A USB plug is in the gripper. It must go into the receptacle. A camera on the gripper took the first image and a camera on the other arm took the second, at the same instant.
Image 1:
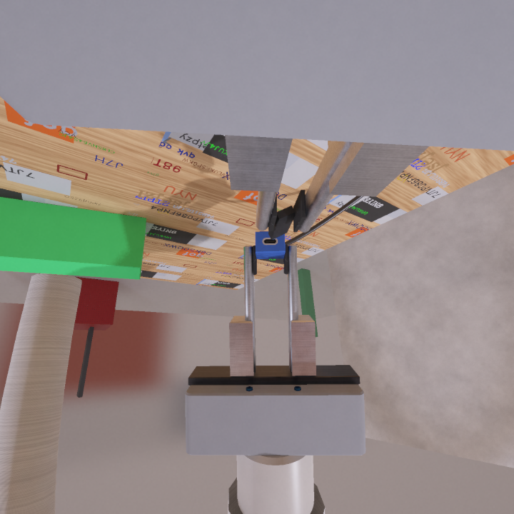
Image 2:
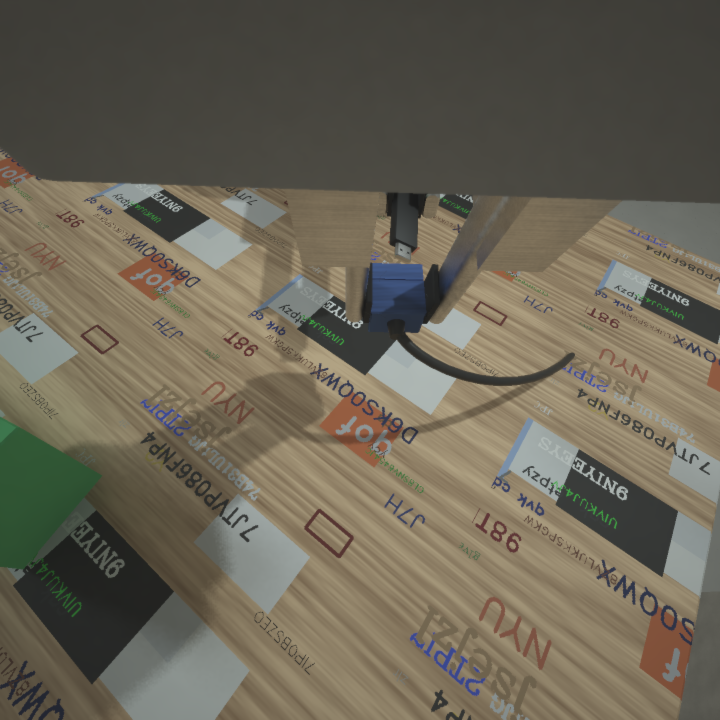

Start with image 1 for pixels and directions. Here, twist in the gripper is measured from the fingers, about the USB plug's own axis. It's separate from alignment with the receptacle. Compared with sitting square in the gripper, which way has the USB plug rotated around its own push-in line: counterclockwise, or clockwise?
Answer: It has rotated counterclockwise, by 28 degrees.
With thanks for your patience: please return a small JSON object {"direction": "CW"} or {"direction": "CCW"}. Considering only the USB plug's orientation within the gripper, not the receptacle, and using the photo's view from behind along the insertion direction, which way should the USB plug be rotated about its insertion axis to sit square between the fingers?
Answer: {"direction": "CW"}
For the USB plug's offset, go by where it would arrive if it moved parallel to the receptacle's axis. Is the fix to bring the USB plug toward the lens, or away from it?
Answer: Toward the lens, 1.1 mm.
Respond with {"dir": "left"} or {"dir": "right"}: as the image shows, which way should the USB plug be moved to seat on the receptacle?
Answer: {"dir": "left"}
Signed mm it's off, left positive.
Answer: -4.3 mm
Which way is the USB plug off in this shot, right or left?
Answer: It's off to the right.
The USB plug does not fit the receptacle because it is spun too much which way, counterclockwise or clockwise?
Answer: counterclockwise
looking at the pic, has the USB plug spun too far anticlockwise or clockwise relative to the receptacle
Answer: anticlockwise
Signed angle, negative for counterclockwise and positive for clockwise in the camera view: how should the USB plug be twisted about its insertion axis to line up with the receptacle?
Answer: 25°
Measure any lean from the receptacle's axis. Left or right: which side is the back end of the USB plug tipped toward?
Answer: Right
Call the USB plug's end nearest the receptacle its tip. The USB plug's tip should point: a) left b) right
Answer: b
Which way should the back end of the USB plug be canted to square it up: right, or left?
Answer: It should be canted left.
